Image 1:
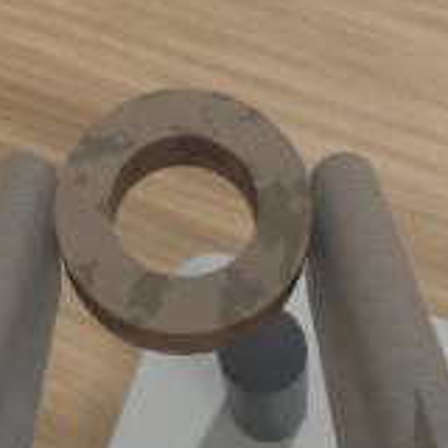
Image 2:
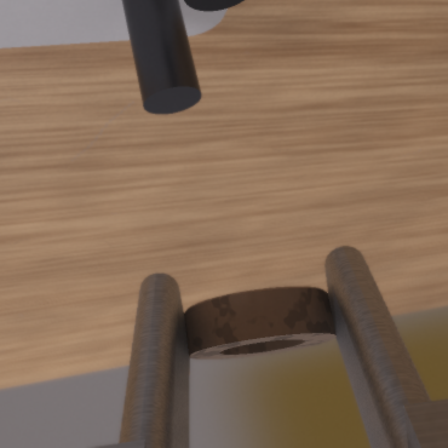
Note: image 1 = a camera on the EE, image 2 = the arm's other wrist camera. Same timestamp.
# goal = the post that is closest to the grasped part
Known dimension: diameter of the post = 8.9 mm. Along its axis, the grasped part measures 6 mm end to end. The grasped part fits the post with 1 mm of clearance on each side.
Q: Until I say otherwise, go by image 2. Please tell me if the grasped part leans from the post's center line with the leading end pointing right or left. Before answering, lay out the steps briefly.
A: Leading end at [255, 302]
10 mm back along its center line: [268, 385]
If it were straight, that would be at [275, 384]
The difference has a component of 7.4 px left
At about 8.12 px/mm, that's 7.4 / 8.12 = 0.9 mm
Its back end leans asin(0.9 / 10) = 5° that way, so its leading end points right
Answer: Right
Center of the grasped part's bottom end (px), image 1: [184, 231]
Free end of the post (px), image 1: [262, 348]
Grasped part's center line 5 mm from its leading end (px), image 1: [184, 206]
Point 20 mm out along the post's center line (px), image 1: [253, 277]
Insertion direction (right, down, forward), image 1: [0.09, 0.57, 0.82]
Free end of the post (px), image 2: [172, 101]
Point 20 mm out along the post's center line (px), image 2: [201, 230]
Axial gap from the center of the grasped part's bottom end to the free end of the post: 30.8 mm
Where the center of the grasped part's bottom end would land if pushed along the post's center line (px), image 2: [204, 93]
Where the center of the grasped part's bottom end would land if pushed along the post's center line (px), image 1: [212, 350]
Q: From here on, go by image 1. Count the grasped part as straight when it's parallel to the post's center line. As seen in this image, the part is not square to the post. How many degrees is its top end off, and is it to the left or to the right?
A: 5 degrees, to the right
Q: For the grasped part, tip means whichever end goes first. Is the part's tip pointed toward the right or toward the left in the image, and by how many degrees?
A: Toward the left, 5°
